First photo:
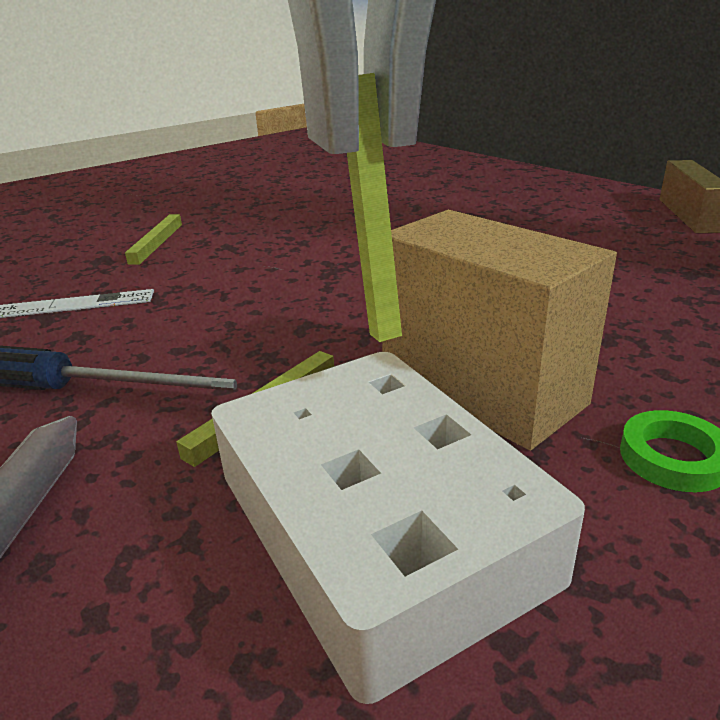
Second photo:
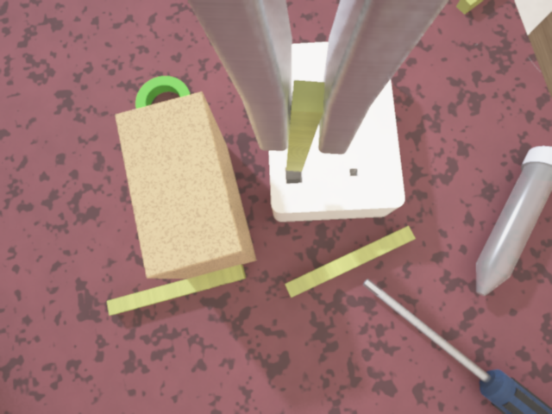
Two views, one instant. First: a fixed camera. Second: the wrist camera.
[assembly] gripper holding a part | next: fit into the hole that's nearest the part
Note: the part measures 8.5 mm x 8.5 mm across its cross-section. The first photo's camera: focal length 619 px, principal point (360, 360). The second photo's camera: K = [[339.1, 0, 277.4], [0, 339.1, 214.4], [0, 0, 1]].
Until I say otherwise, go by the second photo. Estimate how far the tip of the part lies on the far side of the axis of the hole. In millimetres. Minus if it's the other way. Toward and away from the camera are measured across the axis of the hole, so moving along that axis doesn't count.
0

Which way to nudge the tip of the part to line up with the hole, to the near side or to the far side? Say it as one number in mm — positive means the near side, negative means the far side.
0

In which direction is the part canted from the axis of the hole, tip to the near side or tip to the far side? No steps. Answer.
far side

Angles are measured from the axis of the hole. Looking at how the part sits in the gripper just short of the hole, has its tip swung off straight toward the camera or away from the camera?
Its tip has swung 7° away from the camera.

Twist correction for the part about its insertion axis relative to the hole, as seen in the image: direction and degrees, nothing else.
counterclockwise 7°

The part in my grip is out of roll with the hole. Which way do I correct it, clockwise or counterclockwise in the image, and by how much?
Counterclockwise, by 7°.

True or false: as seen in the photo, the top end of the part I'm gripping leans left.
False

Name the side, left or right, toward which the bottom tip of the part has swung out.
left
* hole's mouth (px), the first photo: (386, 383)
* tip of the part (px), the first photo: (385, 335)
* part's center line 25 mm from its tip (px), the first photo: (377, 265)
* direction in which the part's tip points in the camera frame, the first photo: [0.12, 0.90, 0.42]
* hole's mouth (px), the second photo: (293, 175)
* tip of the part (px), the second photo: (294, 162)
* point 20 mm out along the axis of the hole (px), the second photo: (294, 163)
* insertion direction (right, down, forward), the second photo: [0.03, 0.19, 0.98]
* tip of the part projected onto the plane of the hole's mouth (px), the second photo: (293, 174)
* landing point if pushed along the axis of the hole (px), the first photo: (387, 384)

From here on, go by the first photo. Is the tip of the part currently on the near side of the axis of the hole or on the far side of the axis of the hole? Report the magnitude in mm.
0 mm
